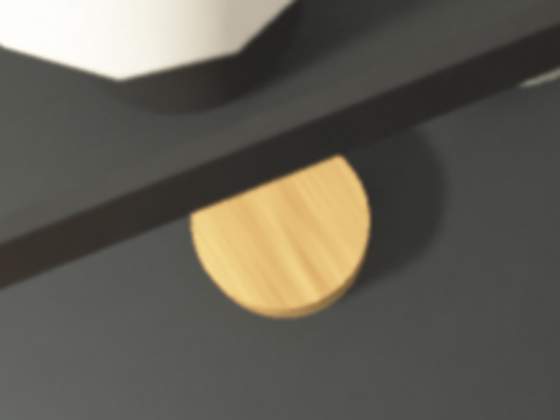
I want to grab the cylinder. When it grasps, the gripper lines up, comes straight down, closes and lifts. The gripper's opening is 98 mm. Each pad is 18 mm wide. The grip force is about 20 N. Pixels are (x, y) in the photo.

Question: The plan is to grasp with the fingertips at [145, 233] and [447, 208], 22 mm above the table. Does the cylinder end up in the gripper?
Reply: Yes.
